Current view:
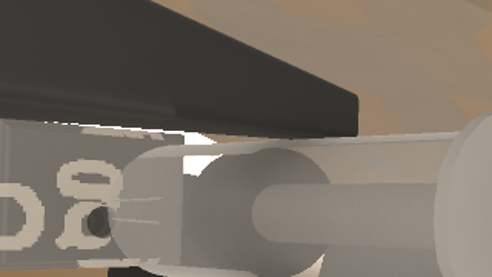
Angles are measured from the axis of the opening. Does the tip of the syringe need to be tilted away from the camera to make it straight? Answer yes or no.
no
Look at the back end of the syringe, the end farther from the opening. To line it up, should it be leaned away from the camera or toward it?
Away
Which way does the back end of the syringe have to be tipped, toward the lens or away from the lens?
Away from the lens
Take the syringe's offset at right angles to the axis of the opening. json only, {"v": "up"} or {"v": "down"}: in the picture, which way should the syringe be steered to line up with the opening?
{"v": "down"}
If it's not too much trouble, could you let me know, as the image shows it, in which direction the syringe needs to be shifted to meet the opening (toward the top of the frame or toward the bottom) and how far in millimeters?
Toward the bottom of the frame, 1.8 mm
